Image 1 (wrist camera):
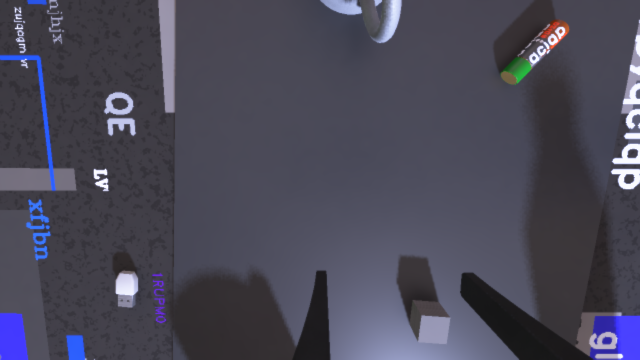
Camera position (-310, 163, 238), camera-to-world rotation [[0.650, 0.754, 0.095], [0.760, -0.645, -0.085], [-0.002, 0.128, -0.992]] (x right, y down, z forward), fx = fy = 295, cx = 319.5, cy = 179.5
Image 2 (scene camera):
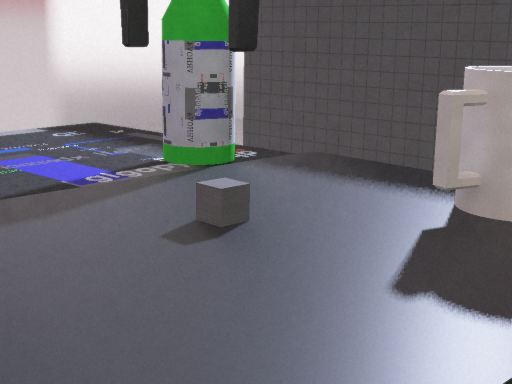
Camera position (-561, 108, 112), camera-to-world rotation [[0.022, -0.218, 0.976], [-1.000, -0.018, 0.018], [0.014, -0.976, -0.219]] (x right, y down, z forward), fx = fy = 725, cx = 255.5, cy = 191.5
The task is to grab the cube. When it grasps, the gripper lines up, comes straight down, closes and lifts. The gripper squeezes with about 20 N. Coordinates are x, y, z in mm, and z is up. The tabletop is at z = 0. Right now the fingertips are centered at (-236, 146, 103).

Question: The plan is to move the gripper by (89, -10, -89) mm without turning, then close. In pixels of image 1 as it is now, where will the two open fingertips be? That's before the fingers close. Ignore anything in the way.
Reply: (385, 316) and (465, 317)

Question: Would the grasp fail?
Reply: No.
